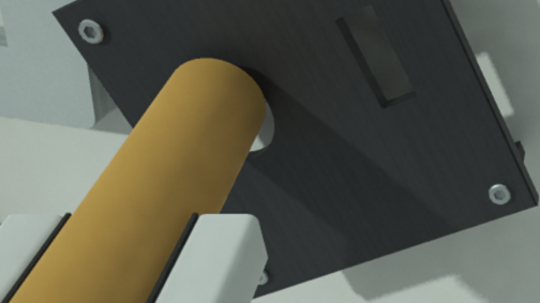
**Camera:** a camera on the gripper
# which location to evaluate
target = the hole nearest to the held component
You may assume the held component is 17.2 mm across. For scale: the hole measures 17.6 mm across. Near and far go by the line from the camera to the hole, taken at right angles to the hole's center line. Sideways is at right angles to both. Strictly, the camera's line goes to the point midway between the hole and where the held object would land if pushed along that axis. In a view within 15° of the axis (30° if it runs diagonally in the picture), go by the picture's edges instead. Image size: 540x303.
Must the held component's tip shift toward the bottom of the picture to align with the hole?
yes

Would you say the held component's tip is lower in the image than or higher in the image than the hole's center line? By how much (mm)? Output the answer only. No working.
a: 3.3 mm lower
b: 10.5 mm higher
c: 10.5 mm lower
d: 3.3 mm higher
d

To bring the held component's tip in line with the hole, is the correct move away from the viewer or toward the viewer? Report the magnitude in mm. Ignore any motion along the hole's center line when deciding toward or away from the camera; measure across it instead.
away, 3.1 mm

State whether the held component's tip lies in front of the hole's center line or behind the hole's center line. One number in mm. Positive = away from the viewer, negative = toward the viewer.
-3.1

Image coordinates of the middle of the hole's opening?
(227, 118)

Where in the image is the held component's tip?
(217, 101)

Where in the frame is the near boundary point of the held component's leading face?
(246, 73)

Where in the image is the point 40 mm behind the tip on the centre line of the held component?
(132, 244)

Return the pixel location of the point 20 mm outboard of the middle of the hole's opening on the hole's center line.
(180, 166)

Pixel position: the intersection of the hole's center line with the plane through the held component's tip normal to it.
(221, 124)

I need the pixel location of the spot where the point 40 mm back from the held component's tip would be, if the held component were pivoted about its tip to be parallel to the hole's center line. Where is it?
(101, 212)

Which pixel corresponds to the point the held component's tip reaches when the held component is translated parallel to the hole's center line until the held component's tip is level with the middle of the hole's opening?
(223, 95)
